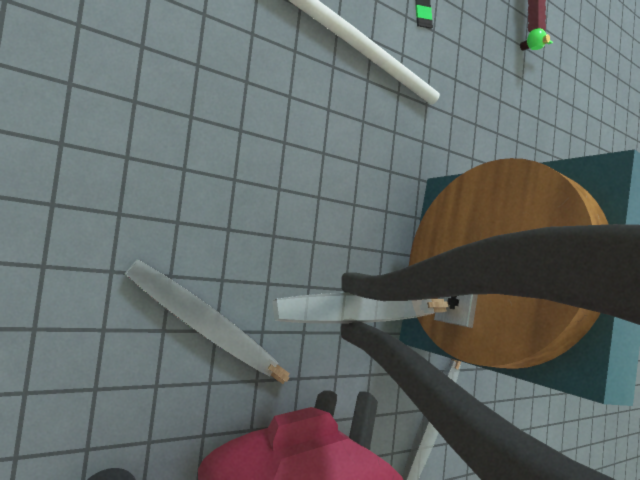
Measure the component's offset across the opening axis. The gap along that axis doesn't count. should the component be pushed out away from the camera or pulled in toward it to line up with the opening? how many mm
pulled in toward the camera, 3.1 mm
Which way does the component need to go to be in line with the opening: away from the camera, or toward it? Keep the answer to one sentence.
It needs to go toward the camera.
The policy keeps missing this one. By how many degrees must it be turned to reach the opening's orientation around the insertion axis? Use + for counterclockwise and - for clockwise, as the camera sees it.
-22°
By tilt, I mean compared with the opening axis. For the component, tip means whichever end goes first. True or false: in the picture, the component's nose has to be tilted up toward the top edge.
False
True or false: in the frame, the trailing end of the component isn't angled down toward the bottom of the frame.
False
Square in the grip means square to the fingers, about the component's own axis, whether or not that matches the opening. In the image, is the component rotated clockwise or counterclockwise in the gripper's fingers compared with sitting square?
counterclockwise
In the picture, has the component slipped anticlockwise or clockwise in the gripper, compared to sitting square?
anticlockwise
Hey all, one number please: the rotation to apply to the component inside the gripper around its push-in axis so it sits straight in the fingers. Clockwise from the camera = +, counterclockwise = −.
21°
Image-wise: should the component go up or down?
Up
